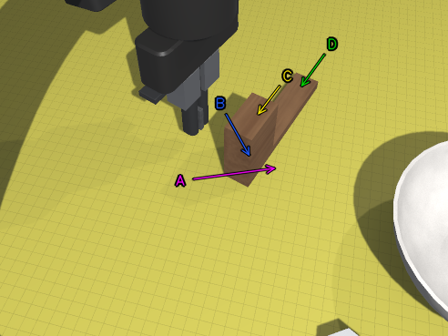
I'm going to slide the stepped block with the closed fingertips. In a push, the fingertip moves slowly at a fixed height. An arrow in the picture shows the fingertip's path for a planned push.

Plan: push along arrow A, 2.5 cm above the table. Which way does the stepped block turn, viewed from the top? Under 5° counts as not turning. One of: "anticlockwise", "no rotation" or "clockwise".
anticlockwise
